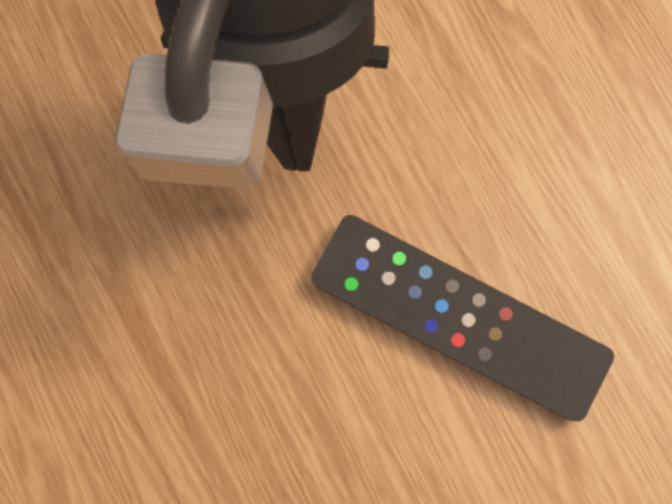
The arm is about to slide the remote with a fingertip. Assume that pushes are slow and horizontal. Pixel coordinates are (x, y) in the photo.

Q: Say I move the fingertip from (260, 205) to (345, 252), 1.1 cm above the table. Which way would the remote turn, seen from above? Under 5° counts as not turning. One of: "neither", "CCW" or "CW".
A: neither
